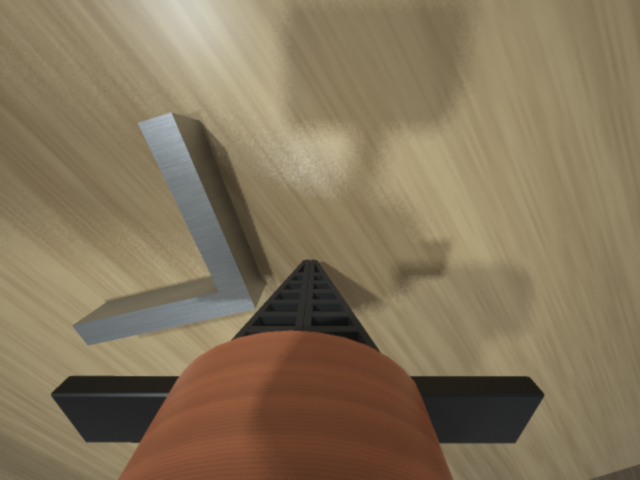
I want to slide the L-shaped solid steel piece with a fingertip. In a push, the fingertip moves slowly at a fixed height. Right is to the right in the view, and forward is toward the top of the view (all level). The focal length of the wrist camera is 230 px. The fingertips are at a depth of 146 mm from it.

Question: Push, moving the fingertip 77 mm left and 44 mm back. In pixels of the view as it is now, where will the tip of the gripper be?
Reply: (202, 323)

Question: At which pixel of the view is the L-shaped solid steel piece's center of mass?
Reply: (188, 266)

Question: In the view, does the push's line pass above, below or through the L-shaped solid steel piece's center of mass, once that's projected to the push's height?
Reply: Below it

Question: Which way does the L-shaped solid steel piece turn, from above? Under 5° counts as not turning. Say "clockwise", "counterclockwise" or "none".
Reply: clockwise

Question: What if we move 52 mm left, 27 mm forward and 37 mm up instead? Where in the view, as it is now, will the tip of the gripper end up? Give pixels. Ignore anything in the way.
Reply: (189, 252)

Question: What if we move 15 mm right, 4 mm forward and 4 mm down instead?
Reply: (334, 259)
